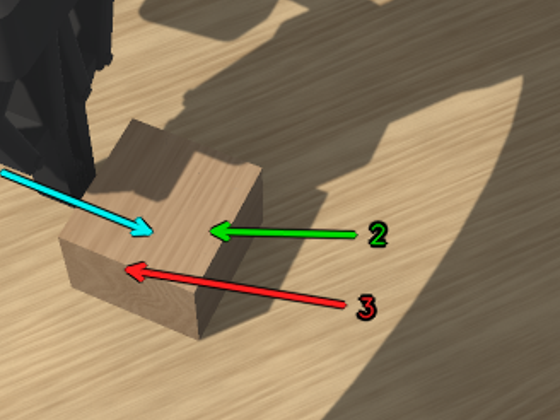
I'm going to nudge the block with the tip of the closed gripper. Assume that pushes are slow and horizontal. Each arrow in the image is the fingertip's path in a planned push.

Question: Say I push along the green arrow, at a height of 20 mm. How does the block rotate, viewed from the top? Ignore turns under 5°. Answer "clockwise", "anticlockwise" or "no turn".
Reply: no turn
